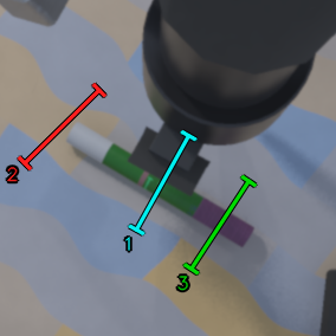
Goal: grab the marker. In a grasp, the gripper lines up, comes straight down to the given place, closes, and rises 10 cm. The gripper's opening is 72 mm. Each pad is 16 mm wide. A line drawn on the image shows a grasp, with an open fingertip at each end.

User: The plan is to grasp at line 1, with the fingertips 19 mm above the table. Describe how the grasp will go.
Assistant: The fingers miss it, and close on air.
